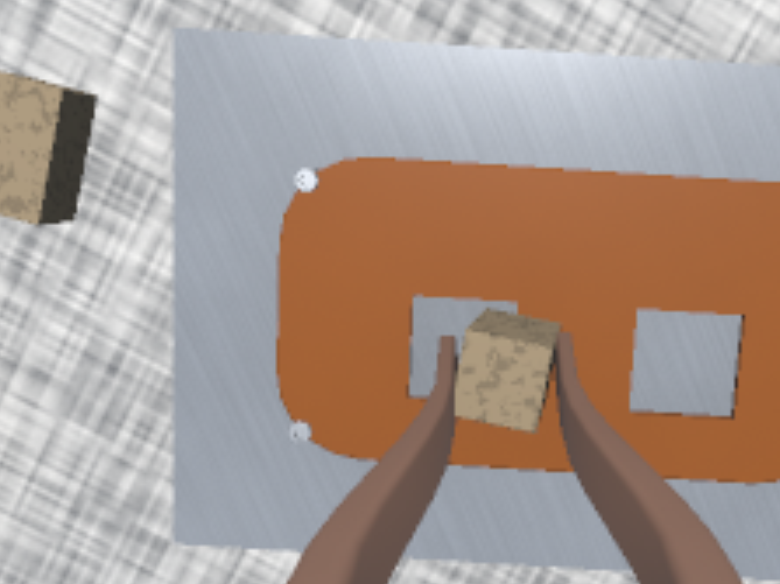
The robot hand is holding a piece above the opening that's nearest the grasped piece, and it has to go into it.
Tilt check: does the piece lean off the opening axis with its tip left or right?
right

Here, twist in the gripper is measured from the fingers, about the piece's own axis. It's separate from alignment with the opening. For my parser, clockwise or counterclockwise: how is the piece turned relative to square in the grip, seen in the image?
clockwise

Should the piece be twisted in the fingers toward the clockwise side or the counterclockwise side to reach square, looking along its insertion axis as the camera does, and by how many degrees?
the counterclockwise side, 12 degrees

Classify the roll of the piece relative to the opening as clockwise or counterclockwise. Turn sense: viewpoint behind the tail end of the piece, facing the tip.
clockwise

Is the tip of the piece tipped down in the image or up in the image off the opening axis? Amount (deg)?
0°

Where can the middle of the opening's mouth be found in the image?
(462, 350)

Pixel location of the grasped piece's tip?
(517, 352)

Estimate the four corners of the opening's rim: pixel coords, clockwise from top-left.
(412, 295), (518, 302), (511, 405), (407, 398)

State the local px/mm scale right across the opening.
4.8

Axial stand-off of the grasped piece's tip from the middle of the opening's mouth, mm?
Unclear from nearly end-on: about 0 to 12 mm. A side view would settle it.

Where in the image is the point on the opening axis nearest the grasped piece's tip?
(461, 353)

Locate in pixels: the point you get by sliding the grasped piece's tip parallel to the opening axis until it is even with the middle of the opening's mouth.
(517, 350)

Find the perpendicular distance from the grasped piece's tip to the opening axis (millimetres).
11.4
